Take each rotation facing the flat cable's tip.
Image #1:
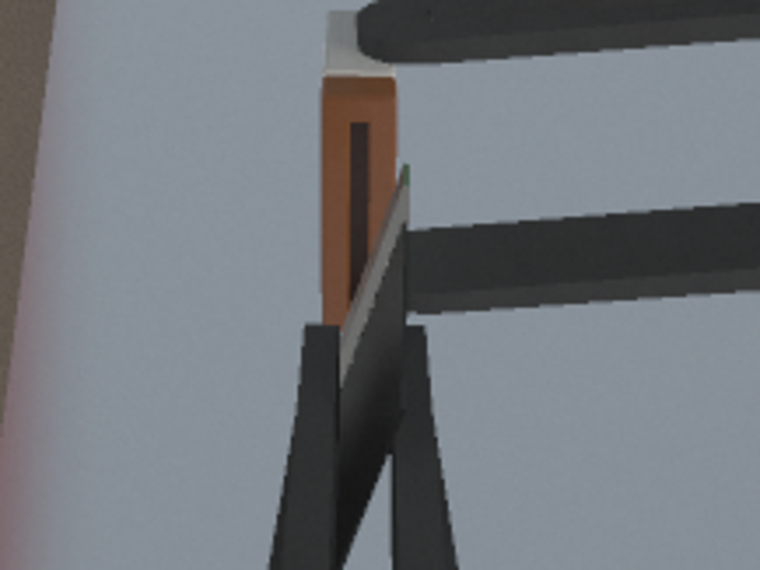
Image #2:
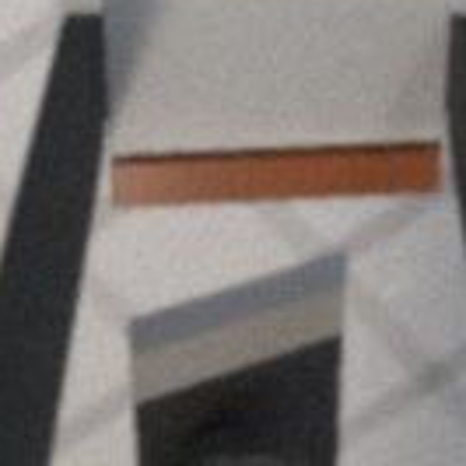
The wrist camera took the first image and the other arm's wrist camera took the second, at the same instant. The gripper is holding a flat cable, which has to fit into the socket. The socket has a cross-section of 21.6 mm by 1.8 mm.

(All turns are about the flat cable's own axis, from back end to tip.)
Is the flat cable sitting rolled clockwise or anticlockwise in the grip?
anticlockwise
